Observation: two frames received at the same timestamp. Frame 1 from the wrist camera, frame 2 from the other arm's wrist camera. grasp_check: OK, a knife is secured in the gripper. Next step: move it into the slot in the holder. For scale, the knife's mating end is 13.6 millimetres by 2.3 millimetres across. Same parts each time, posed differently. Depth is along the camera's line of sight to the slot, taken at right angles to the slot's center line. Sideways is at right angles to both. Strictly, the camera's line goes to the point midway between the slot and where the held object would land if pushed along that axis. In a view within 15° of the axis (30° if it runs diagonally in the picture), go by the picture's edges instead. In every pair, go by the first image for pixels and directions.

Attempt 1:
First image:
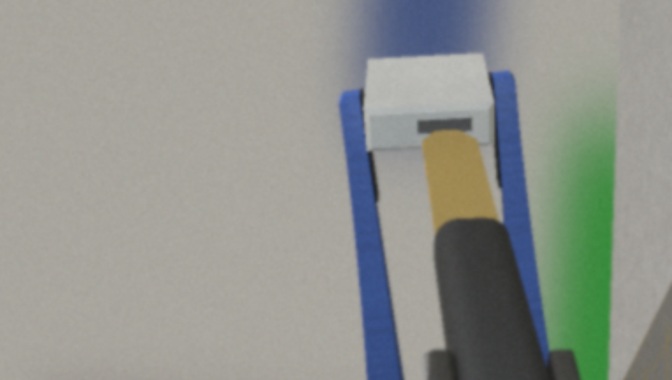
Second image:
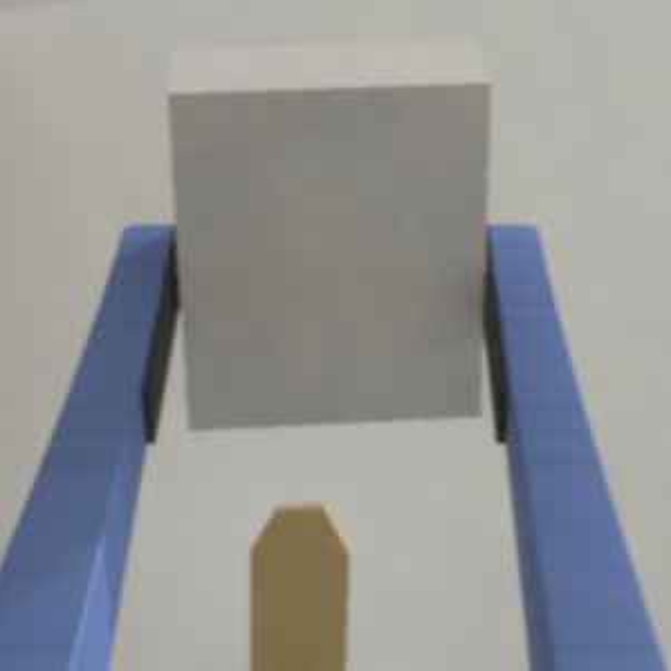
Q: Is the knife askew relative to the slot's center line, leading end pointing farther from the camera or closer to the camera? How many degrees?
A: 0 degrees
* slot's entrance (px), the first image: (445, 126)
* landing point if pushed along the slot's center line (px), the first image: (444, 104)
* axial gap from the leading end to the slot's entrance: 21.8 mm

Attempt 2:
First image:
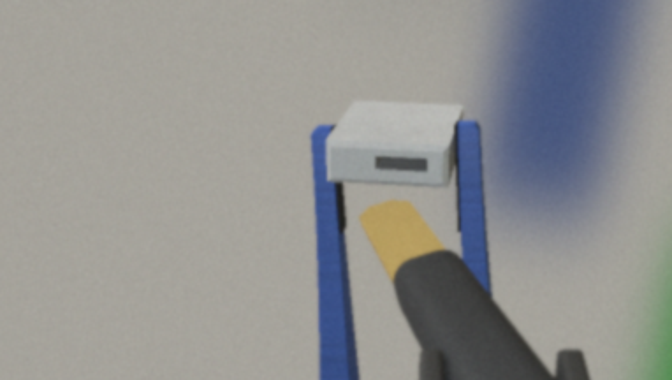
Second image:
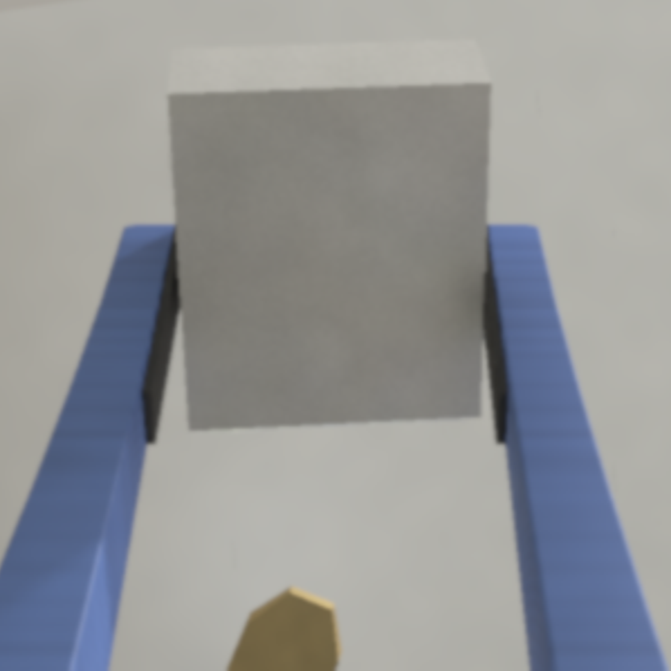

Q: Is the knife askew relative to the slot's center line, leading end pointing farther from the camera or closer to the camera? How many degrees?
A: farther, 13 degrees
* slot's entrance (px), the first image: (401, 164)
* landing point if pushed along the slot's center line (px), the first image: (397, 169)
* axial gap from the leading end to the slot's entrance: 30.7 mm

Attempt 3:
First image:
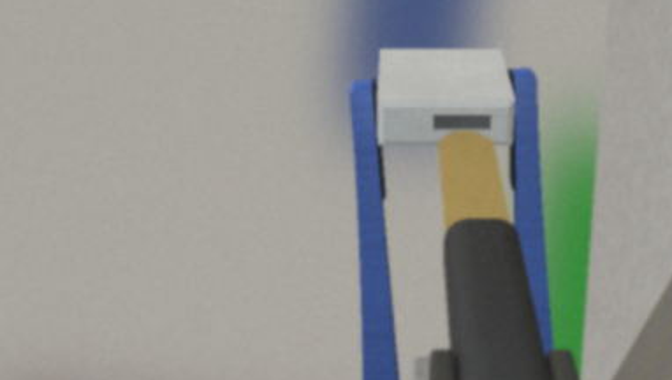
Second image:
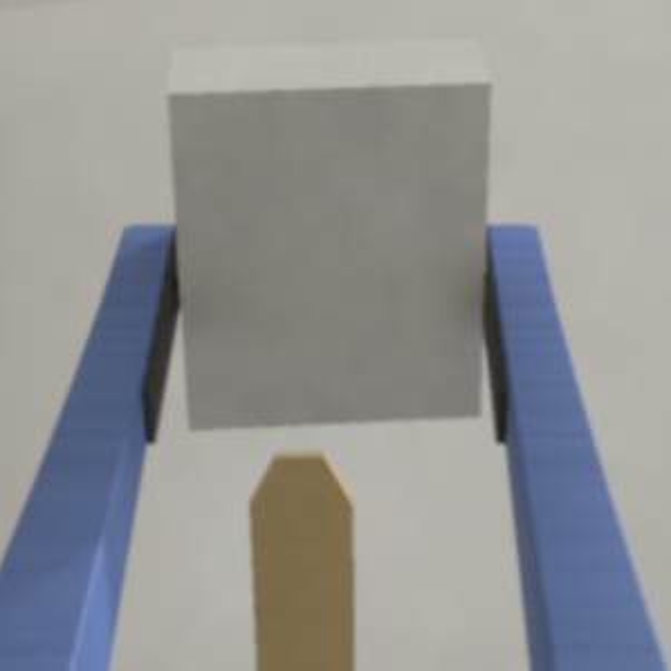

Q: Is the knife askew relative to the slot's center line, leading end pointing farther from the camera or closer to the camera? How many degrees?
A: 0 degrees
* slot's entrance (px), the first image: (462, 122)
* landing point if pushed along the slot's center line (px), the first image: (462, 122)
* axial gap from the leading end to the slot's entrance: 8.1 mm

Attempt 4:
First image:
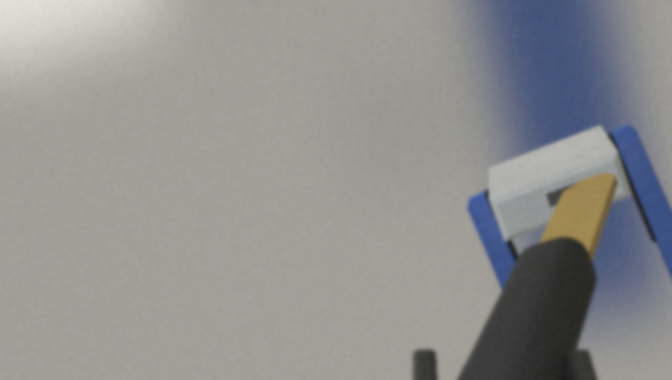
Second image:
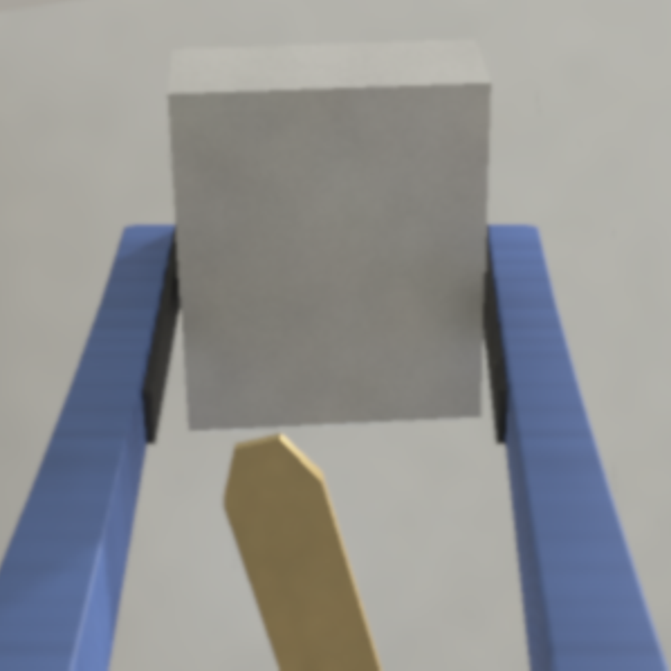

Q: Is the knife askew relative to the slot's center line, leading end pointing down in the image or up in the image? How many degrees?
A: up, 6 degrees
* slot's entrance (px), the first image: (575, 191)
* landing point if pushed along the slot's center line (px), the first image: (591, 171)
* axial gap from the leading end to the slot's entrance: 8.2 mm

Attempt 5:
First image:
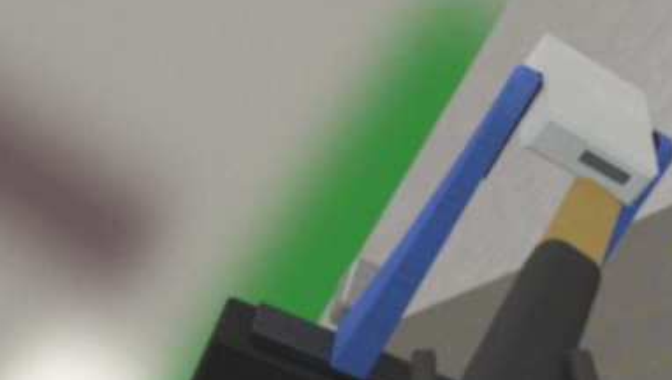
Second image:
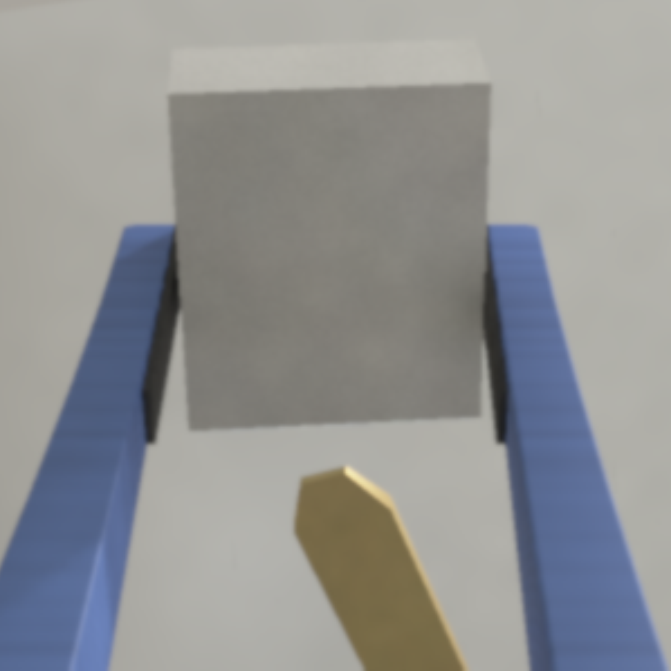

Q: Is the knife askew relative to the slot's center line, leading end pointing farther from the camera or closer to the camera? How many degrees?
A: farther, 18 degrees
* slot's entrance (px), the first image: (604, 168)
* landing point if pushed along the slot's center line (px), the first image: (597, 161)
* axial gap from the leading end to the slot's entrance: 12.3 mm
